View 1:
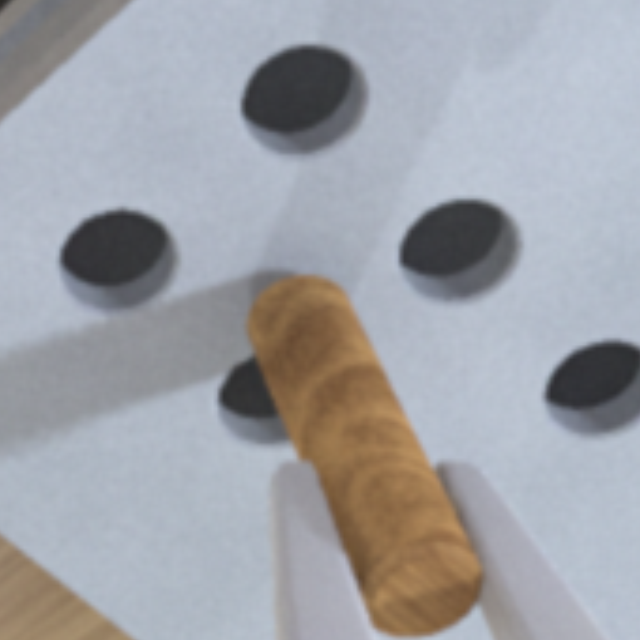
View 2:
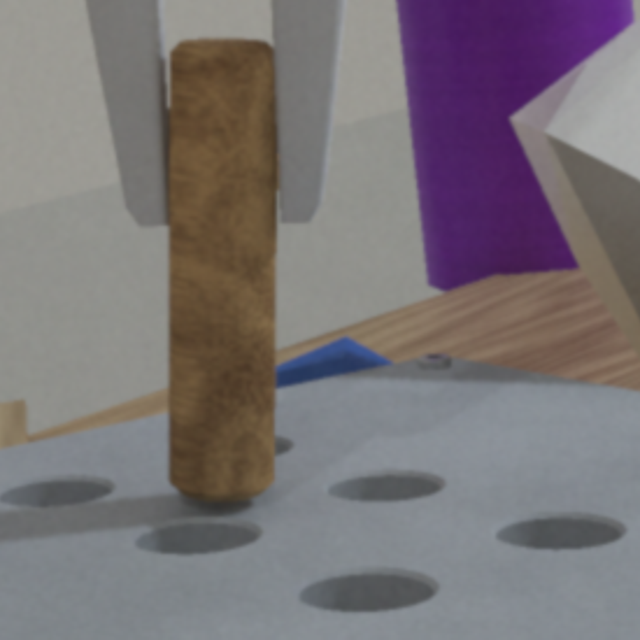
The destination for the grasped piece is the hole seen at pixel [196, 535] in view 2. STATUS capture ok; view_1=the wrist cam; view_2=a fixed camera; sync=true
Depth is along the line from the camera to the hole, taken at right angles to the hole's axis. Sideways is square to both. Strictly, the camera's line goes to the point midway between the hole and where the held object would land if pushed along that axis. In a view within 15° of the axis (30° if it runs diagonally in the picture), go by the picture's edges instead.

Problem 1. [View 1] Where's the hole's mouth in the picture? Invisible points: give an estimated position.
[273, 400]
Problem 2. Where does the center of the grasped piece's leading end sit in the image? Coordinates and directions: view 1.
[296, 314]
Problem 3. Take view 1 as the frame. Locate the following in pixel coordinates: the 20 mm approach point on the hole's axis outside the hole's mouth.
[313, 517]
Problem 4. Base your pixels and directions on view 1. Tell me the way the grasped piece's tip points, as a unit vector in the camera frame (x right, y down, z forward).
[-0.05, -0.56, 0.83]
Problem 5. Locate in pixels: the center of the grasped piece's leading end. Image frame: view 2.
[221, 488]
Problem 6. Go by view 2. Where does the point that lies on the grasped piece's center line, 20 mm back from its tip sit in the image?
[222, 284]
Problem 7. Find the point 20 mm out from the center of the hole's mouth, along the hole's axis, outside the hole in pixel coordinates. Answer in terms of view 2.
[186, 318]
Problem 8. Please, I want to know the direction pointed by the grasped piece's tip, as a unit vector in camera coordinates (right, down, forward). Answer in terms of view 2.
[-0.01, 0.99, 0.11]
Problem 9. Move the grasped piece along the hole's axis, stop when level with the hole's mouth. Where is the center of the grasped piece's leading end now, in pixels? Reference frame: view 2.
[222, 502]
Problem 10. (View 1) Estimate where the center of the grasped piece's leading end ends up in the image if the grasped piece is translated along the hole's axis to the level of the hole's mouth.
[293, 307]
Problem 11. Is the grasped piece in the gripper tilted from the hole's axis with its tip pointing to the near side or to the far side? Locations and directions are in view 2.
Far side
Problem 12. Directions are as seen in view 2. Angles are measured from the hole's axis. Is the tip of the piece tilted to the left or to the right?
The tip is tilted to the left.
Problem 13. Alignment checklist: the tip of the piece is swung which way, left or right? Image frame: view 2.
left
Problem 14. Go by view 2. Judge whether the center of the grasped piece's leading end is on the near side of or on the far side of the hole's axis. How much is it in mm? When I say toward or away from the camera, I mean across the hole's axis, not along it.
11 mm to the far side
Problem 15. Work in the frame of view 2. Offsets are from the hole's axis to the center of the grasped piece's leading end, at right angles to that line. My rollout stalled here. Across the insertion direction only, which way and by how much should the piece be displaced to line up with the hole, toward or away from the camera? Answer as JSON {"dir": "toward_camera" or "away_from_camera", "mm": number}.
{"dir": "toward_camera", "mm": 11}
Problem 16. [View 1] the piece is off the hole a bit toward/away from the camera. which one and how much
toward, 10 mm
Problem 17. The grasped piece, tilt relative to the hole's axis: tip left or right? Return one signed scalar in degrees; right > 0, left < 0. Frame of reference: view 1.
-2.1
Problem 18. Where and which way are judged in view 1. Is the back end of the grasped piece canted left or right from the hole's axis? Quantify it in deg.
2.1° right
